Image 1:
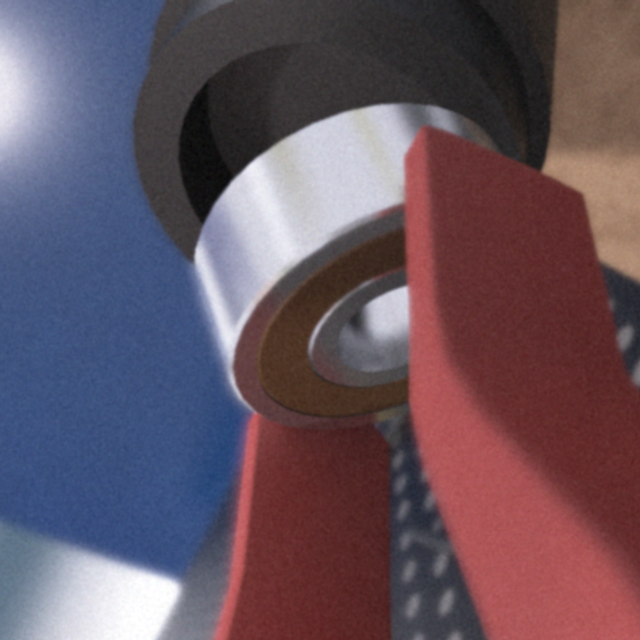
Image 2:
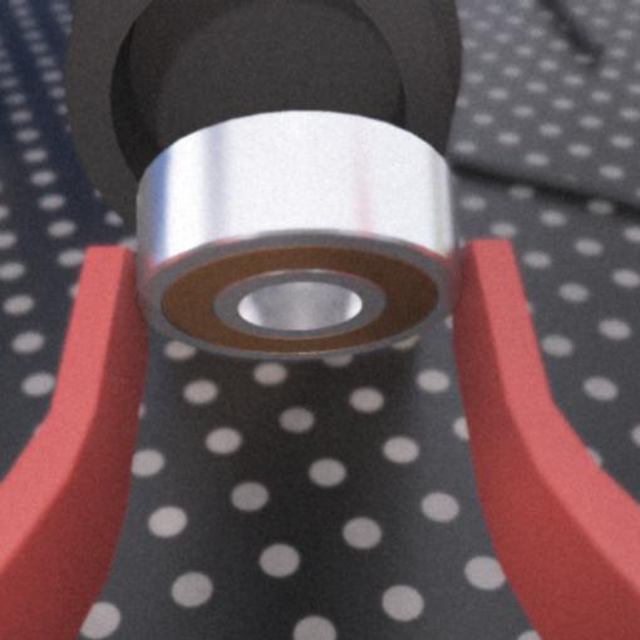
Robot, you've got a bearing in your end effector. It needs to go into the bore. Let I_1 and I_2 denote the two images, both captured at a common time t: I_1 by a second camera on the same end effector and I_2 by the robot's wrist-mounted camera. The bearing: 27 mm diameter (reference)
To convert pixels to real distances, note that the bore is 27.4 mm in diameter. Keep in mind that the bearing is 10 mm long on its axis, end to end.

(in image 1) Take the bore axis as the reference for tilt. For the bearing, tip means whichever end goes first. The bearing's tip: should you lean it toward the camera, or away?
away

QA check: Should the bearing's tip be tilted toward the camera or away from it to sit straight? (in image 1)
The tip should be tilted 2° away from the camera.

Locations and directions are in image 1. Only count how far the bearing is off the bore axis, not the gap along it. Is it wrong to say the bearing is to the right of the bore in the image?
No

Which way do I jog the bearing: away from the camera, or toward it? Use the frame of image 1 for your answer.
away

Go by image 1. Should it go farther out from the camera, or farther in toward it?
Farther out from the camera, 3.3 mm.

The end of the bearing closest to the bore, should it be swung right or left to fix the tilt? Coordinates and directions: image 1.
It should be swung right.

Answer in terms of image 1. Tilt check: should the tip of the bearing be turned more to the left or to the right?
right
